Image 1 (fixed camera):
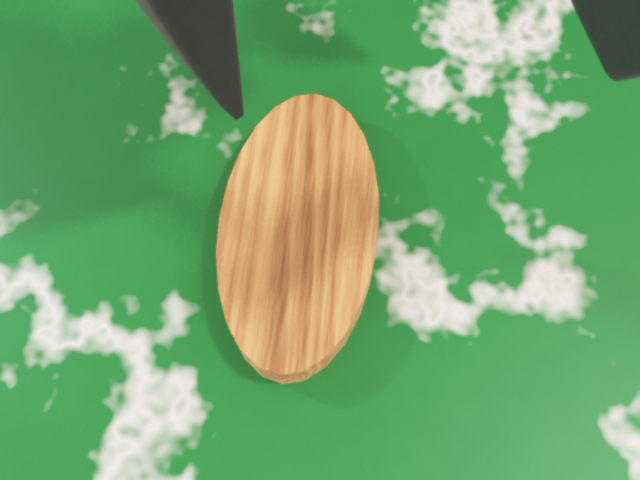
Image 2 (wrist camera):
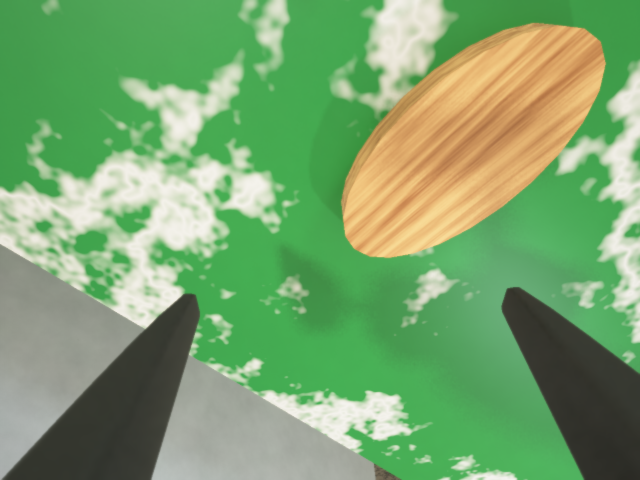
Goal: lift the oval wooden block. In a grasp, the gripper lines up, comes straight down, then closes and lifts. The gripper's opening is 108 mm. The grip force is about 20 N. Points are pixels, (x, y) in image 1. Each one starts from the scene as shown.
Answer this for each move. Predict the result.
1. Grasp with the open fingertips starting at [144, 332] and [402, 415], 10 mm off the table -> It slips out as the fingers close.
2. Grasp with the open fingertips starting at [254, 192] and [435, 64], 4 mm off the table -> A finger hits the oval wooden block on the way in.
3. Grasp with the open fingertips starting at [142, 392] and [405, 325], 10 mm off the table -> It slips out as the fingers close.
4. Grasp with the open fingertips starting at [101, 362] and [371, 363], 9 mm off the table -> It slips out as the fingers close.
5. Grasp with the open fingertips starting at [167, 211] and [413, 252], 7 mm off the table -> It's held firmly, and lifts cleanly.
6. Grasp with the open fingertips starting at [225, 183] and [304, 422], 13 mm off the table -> A finger hits the oval wooden block on the way in.
